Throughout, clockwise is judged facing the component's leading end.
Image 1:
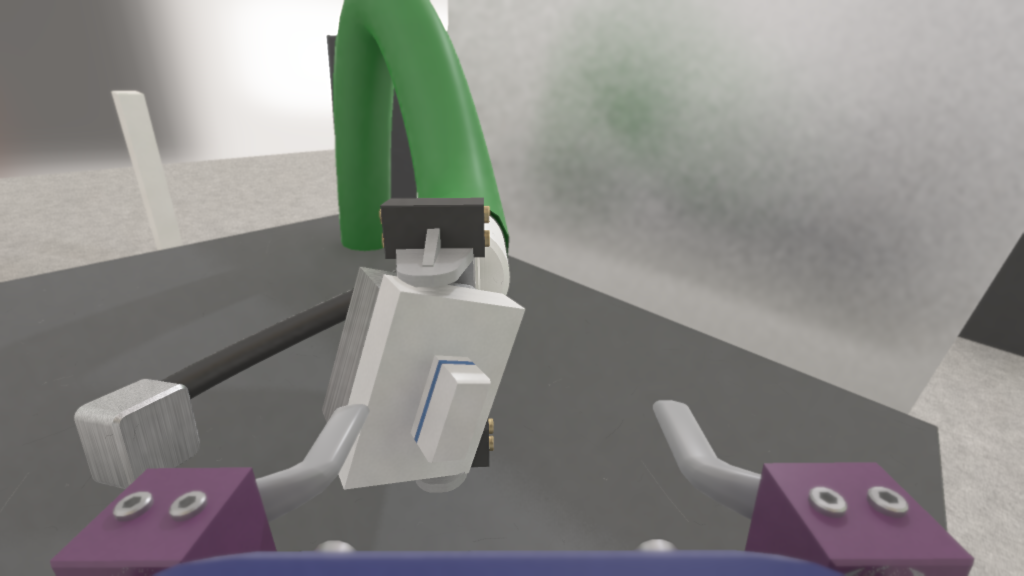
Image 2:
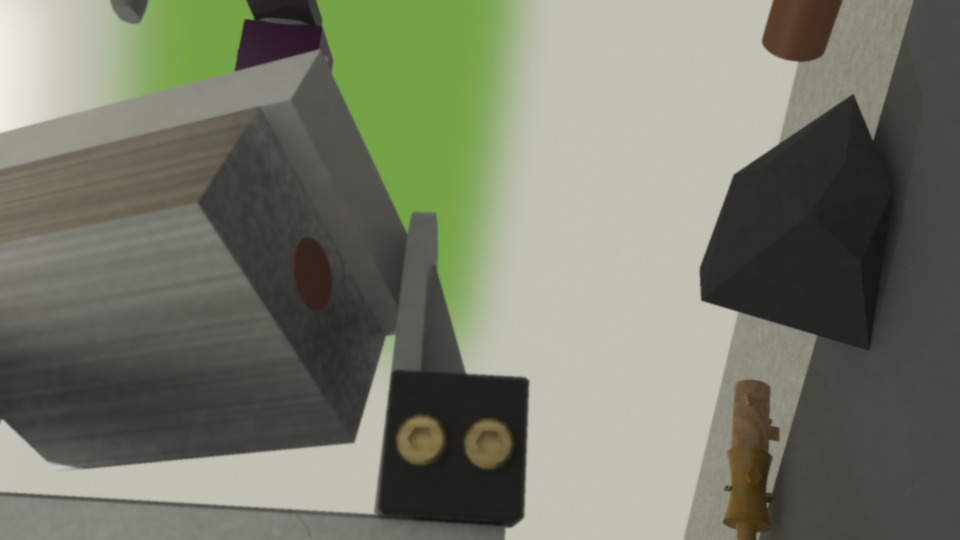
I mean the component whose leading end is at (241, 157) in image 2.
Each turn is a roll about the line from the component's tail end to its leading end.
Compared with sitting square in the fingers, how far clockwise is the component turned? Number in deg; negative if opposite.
19.2
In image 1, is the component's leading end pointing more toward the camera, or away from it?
toward
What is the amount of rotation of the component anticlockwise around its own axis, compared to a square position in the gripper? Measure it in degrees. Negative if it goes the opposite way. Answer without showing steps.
-19.2
